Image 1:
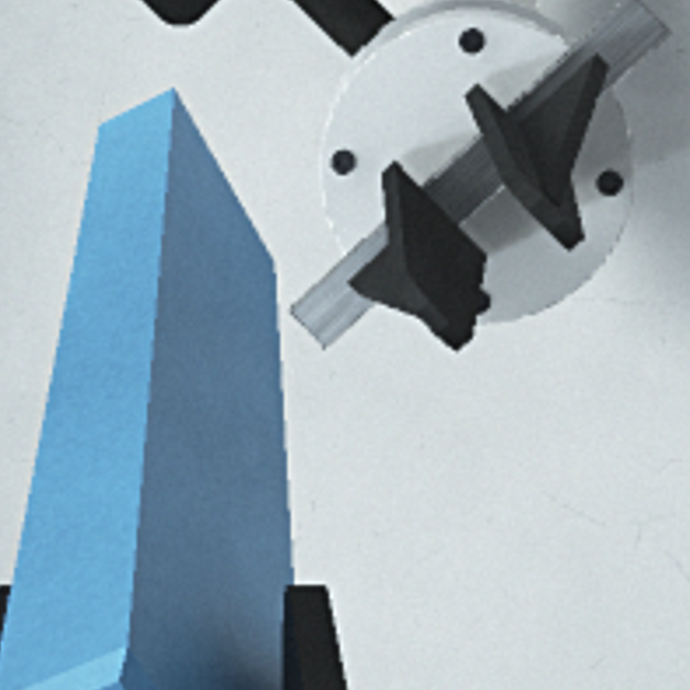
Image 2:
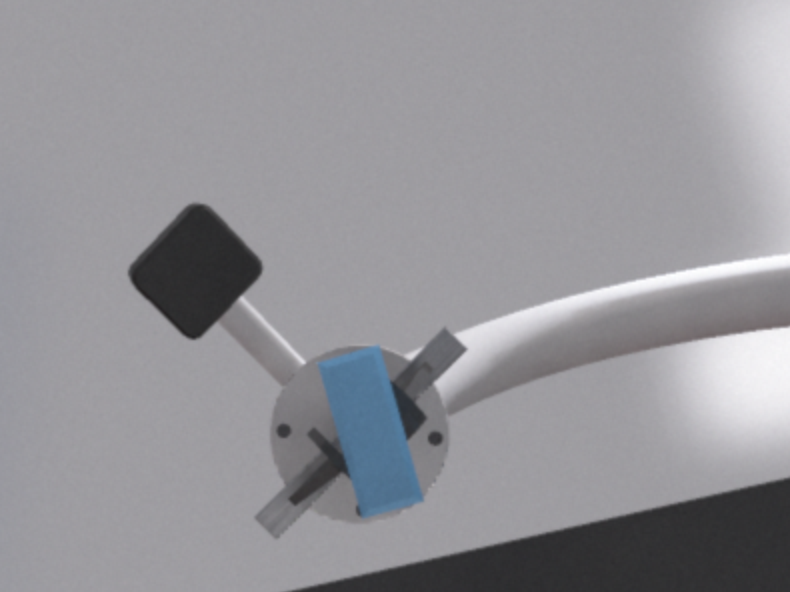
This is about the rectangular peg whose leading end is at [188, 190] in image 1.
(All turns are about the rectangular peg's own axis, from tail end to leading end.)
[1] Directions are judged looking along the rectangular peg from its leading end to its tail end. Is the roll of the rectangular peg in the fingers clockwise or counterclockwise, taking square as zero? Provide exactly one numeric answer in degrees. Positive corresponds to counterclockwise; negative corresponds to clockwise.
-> -29
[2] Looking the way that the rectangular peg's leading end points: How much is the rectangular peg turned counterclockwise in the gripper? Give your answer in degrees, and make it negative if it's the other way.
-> 29
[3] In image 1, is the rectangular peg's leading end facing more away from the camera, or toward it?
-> Away
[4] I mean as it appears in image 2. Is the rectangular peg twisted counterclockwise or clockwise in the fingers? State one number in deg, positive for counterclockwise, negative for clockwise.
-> -29
